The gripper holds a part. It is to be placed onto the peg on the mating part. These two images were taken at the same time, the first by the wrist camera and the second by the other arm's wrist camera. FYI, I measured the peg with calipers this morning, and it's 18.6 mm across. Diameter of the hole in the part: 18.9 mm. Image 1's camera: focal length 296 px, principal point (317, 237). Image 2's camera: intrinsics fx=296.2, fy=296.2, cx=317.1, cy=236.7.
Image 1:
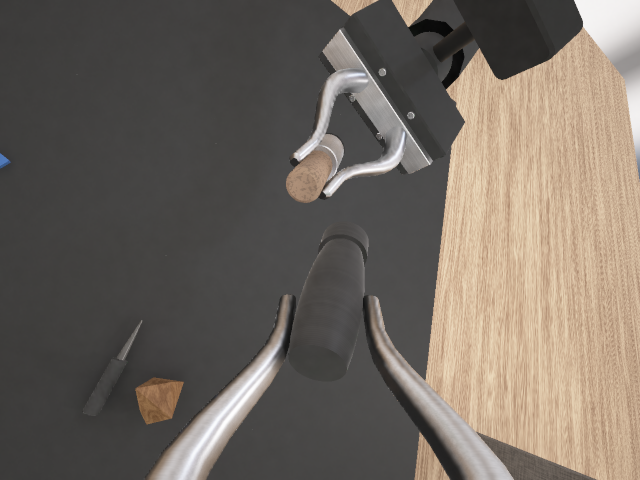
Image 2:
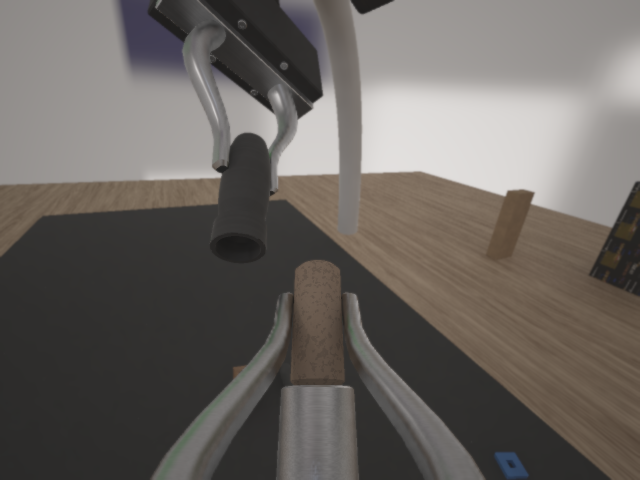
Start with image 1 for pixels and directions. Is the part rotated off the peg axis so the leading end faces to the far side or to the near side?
Near side

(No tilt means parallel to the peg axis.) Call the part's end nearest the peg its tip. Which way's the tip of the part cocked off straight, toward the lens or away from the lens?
Toward

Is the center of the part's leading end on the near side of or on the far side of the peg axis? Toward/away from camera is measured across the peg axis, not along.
Far side
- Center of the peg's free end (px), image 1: (302, 186)
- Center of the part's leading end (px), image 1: (345, 240)
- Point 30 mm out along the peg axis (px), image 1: (287, 209)
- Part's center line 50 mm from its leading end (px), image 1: (328, 316)
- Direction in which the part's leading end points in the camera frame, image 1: [0.20, -0.55, 0.81]
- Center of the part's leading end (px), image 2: (238, 249)
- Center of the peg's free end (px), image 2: (317, 267)
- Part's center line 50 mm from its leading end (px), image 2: (247, 170)
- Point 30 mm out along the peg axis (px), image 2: (317, 209)
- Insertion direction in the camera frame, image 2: [0.00, 0.86, -0.51]
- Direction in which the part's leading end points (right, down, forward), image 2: [0.06, 0.80, -0.59]
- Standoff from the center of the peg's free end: 7.7 mm
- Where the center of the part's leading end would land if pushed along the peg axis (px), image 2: (235, 265)
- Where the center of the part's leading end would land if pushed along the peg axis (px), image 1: (346, 233)
